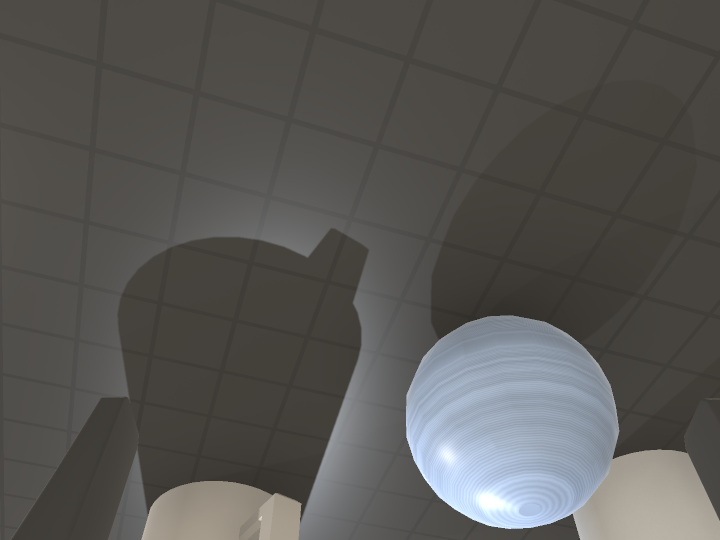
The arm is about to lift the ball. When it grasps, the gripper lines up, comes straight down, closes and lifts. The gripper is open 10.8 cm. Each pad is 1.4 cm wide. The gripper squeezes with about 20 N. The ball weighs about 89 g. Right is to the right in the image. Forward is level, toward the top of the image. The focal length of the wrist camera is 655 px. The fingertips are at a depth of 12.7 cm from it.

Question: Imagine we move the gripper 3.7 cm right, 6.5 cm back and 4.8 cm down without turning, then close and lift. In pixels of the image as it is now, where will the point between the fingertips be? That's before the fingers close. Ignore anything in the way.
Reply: (512, 438)

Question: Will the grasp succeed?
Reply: Yes.

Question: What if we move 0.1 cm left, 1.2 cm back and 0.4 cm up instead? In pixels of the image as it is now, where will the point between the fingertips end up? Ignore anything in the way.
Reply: (404, 471)
